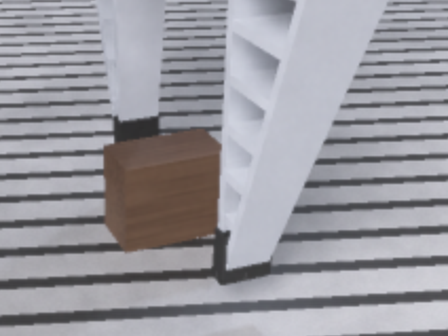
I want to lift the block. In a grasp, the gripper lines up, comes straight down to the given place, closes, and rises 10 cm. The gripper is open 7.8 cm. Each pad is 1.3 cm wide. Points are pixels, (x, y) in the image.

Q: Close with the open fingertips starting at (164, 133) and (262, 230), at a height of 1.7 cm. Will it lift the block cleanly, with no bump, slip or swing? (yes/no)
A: yes
